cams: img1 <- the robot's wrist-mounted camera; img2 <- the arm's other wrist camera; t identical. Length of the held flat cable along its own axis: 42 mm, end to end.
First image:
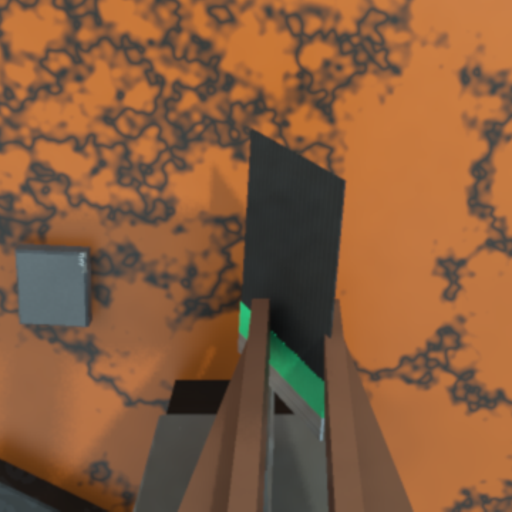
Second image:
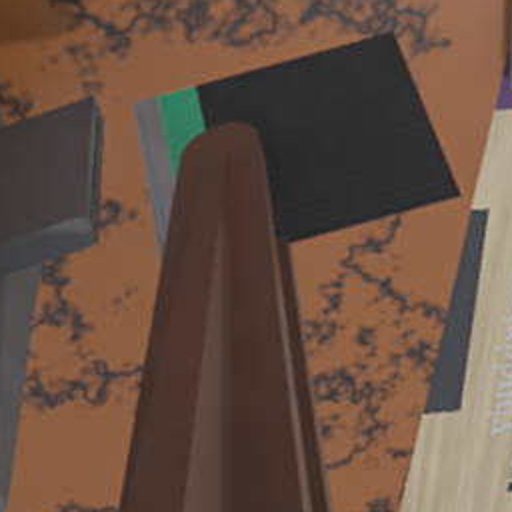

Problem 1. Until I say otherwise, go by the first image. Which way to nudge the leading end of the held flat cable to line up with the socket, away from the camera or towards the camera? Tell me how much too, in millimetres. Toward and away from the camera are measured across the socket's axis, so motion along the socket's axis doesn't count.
away, 5 mm

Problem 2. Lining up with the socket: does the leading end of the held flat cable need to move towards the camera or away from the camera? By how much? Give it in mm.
away, 5 mm

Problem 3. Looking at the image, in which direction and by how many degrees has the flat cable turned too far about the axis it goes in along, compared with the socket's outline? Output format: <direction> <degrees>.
counterclockwise 30

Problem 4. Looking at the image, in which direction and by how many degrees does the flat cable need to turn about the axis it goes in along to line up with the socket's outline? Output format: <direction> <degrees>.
clockwise 30

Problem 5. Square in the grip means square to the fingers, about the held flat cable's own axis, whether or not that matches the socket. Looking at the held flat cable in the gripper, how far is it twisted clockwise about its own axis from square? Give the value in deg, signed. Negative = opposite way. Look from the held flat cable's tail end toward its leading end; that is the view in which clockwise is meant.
-30

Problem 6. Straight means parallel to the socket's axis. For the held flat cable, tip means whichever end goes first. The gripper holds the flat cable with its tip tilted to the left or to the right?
The tip is tilted to the left.

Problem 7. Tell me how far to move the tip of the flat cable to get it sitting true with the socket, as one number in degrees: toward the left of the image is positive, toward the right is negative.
-4°

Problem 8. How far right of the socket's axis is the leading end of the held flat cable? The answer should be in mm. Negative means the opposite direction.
3

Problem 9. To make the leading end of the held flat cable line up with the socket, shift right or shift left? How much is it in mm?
left, 3 mm

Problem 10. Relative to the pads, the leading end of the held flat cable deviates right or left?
left
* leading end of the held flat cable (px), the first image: [276, 391]
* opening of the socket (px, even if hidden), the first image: [256, 408]
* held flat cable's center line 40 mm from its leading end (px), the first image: [293, 164]
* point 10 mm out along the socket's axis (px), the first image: [255, 358]
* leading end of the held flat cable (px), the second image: [147, 185]
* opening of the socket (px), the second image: [95, 161]
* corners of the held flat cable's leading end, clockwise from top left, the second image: [133, 106], [133, 107], [163, 274], [162, 273]
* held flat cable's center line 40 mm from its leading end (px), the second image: [412, 111]
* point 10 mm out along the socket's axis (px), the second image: [159, 139]
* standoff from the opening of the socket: 7 mm
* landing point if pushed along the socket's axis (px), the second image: [104, 200]
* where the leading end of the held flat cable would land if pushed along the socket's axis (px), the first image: [276, 425]

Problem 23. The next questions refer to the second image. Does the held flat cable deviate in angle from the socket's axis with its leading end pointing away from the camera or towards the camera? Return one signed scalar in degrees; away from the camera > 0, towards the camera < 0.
-2

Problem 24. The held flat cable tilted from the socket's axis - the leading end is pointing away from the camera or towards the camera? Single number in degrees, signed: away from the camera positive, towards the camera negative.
-2
